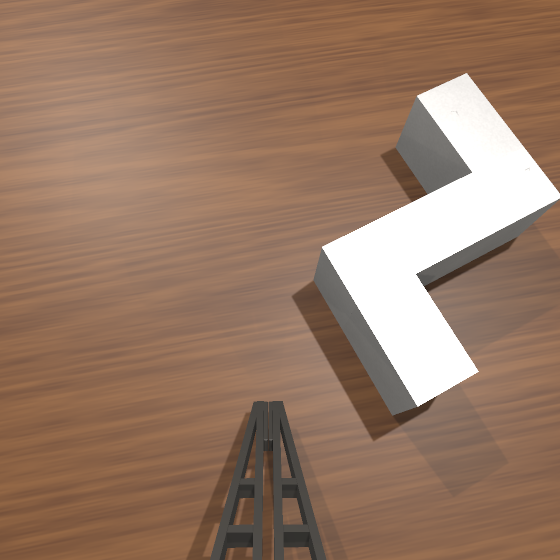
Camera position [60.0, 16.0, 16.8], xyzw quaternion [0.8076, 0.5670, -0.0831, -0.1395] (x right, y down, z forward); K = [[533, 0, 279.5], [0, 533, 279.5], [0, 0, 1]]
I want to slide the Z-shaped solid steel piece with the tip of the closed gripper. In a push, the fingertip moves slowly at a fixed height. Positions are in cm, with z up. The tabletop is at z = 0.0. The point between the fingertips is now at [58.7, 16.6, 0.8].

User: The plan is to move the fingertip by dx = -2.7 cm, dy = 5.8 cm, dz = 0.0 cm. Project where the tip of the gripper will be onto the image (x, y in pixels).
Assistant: [409, 262]

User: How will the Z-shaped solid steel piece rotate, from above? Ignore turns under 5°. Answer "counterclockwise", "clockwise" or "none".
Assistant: none
